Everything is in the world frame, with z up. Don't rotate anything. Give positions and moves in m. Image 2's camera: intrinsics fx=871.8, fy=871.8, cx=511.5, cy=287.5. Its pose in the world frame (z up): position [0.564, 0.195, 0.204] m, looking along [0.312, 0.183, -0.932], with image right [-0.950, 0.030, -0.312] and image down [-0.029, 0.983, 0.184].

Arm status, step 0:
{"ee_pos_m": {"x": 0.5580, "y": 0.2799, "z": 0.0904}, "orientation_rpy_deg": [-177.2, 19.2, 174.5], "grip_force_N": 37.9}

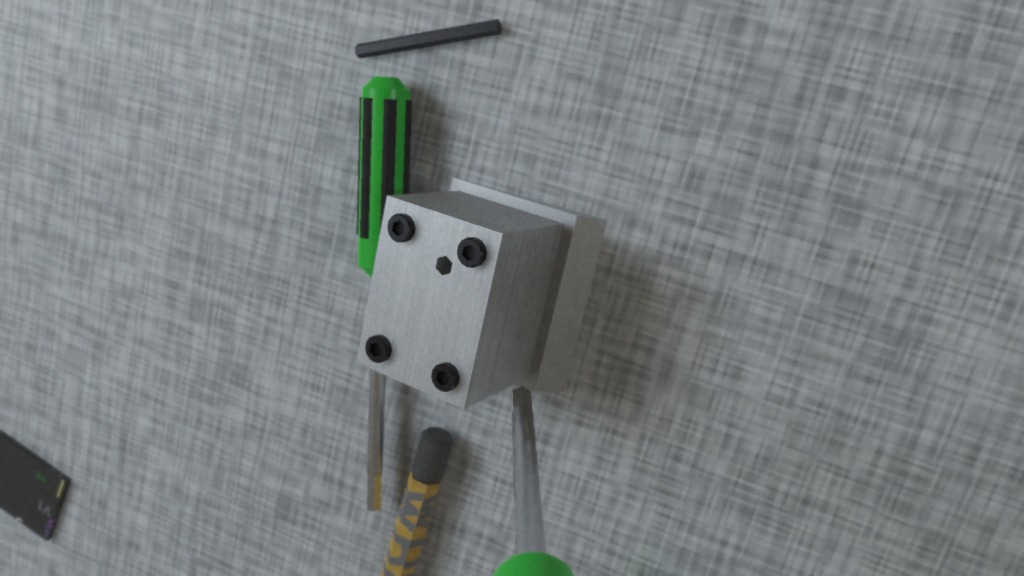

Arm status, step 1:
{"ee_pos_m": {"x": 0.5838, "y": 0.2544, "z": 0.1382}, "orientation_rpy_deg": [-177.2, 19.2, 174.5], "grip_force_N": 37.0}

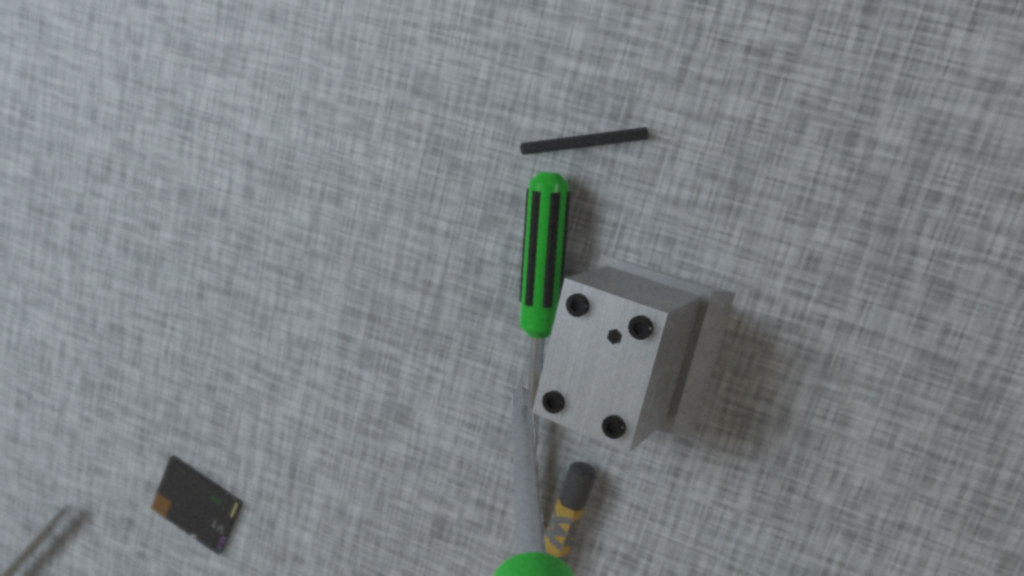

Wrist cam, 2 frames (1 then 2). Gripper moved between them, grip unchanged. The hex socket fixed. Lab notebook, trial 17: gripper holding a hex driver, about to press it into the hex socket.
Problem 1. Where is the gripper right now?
{"x": 0.5838, "y": 0.2544, "z": 0.1382}
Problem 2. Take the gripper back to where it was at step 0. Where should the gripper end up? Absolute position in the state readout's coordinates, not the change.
{"x": 0.5580, "y": 0.2799, "z": 0.0904}
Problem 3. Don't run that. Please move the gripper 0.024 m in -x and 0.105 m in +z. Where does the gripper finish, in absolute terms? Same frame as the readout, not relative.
{"x": 0.5598, "y": 0.2544, "z": 0.2432}
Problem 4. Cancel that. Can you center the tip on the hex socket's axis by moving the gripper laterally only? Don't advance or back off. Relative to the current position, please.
{"x": 0.0016, "y": -0.0014, "z": -0.0003}
